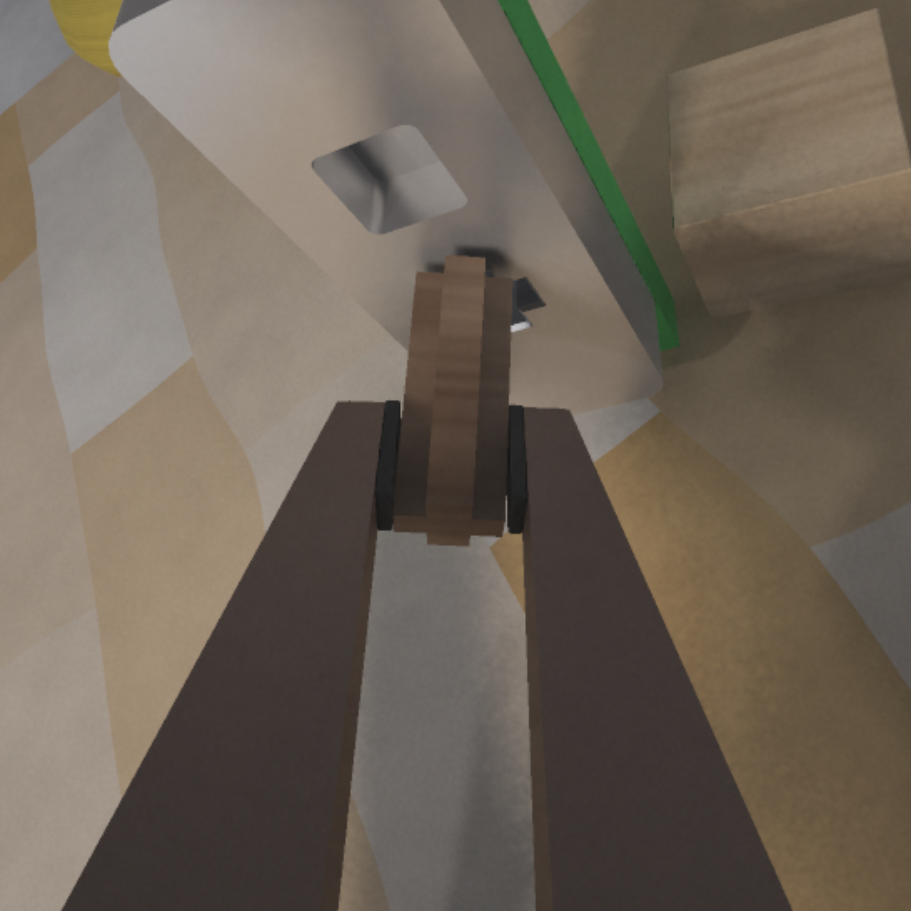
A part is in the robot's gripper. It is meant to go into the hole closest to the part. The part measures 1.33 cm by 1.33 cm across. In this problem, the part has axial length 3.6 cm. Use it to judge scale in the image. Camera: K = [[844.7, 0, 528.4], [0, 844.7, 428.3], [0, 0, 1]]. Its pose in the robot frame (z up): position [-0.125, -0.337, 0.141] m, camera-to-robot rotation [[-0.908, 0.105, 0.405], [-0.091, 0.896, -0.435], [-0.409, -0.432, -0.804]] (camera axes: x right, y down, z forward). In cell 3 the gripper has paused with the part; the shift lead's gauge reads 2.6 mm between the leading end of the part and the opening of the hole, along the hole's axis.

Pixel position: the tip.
(464, 286)
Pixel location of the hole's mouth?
(489, 305)
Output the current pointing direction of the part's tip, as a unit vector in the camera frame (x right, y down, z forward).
[0.02, -0.88, 0.47]
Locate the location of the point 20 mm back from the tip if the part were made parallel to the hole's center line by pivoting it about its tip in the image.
(461, 410)
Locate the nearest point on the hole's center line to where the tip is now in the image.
(489, 319)
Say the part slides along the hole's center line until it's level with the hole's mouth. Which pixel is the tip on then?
(464, 272)
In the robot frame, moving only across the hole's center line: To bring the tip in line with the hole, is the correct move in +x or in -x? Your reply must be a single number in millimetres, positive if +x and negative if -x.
+0.2
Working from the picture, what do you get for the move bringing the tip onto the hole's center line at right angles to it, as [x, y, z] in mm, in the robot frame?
[0.2, 0.0, -8.4]
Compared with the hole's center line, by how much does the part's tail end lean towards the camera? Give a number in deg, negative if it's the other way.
-1
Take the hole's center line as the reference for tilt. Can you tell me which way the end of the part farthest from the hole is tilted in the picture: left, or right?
Left
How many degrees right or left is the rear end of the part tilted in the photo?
2° left.
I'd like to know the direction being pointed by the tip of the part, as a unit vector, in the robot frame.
[0.08, -1.00, -0.01]
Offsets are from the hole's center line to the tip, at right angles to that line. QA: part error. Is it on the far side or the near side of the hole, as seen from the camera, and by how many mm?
Near side, 7.5 mm
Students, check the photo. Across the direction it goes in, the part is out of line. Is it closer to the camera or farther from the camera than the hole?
Closer
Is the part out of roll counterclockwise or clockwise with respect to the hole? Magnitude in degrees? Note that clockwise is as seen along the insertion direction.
29° clockwise
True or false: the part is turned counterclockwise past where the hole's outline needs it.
False
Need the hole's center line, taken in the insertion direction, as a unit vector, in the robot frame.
[0.12, -0.99, 0.00]
